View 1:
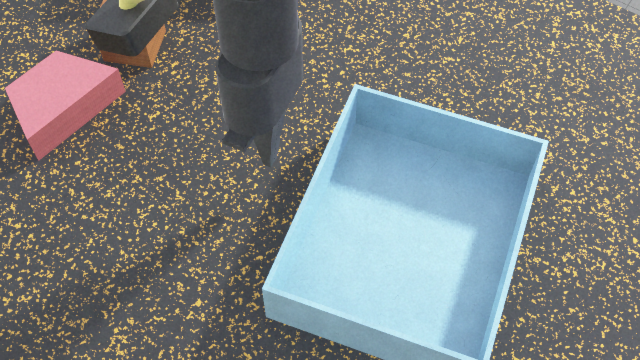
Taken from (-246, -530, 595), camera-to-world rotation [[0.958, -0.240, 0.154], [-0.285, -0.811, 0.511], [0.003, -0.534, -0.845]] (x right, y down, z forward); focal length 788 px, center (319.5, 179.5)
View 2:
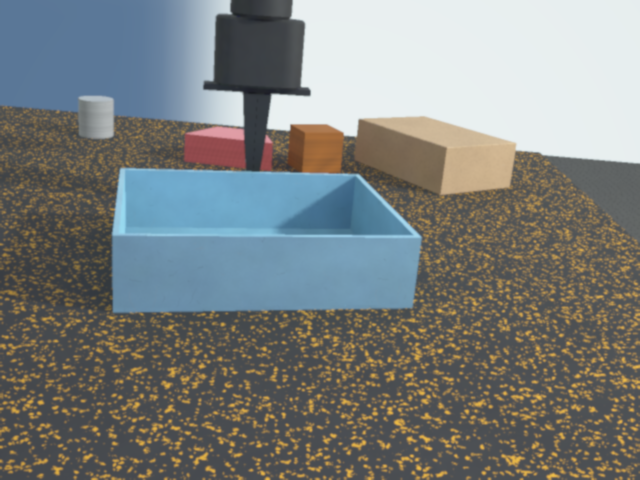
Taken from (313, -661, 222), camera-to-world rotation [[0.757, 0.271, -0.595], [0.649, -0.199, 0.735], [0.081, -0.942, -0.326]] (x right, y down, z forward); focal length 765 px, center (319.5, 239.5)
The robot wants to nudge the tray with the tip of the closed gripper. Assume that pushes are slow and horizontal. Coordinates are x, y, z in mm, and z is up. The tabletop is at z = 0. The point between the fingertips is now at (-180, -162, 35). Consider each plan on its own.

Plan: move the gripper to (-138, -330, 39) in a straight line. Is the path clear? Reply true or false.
false

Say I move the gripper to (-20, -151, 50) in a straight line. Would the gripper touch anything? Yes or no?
Yes

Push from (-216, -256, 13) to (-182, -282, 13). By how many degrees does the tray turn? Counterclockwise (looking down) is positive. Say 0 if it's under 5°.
10

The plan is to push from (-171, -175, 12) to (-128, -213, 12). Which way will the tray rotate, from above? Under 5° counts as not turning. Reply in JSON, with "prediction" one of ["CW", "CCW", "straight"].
{"prediction": "straight"}

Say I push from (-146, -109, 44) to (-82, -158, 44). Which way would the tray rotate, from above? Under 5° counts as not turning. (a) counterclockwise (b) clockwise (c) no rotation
b

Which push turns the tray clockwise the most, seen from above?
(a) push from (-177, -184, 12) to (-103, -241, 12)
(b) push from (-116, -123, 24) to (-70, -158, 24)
(b)
